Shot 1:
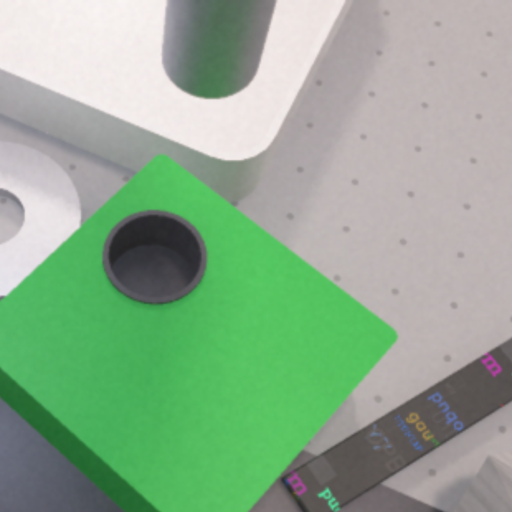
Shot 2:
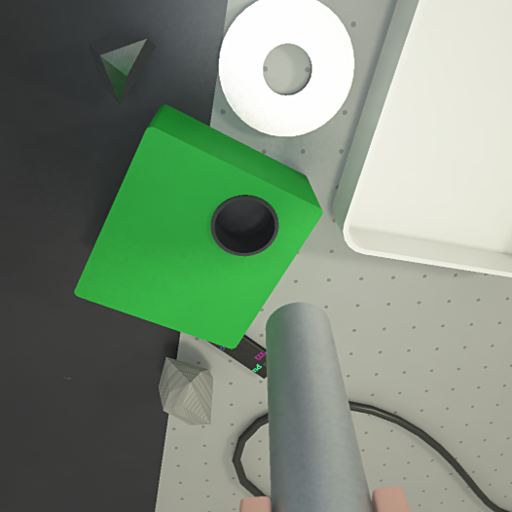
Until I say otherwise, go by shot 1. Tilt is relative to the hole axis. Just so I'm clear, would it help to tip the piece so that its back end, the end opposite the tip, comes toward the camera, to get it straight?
No
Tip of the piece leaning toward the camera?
No
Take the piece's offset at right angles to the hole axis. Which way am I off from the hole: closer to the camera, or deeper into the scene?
Deeper into the scene.
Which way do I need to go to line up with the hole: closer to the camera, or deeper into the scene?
Closer to the camera.
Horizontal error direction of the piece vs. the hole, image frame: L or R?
R
